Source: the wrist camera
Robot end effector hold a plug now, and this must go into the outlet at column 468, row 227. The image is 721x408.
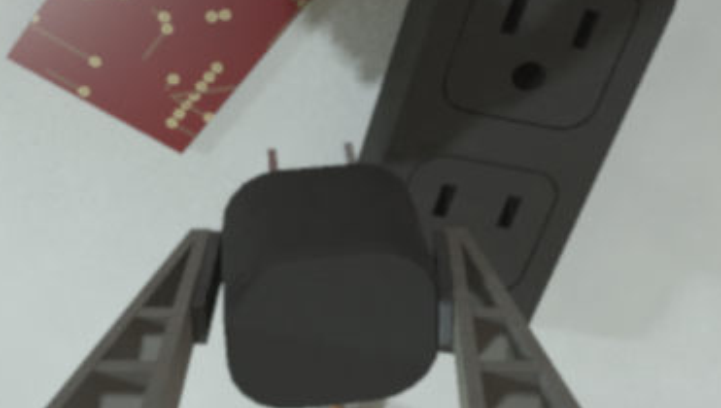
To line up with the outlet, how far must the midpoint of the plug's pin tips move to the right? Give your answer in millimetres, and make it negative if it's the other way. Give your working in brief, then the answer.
Leading end at [311, 187], outlet at [468, 227]
Gap along the axis ≈ 8.2 mm
Pushed straight in, it lands at [311, 158]
Its miss has a component of 147.9 px to the left
Scale that way ≈ 5.48 px/mm
Offset = 147.9 / 5.48 = 27.0 mm
Final answer: 27.0

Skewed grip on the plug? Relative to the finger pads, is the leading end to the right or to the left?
left

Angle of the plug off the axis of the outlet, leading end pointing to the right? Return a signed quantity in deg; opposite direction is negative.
-5

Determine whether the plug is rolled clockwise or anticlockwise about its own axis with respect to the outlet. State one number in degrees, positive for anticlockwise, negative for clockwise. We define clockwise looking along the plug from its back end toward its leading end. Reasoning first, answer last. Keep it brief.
Across its leading end, its midline runs from [269, 190] to [352, 183]
Matched to the outlet, that would run from [270, 181] to [351, 193]
So it's rolled about 15° anticlockwise
Final answer: 15

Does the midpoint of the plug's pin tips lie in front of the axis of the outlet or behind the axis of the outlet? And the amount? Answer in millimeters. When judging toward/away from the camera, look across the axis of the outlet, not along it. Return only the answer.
20.3 mm in front

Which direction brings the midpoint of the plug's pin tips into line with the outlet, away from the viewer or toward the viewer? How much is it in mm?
20.3 mm away

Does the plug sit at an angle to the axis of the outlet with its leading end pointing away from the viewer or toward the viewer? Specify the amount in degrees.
7° away

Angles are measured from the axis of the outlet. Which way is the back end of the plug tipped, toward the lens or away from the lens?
Toward the lens

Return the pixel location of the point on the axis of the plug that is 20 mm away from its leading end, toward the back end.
[322, 255]

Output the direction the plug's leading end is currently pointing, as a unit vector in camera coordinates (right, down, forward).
[-0.14, -0.37, 0.92]

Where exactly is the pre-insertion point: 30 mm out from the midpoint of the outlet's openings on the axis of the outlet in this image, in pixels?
[494, 350]

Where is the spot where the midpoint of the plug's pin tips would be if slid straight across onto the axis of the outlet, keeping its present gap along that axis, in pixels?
[474, 257]
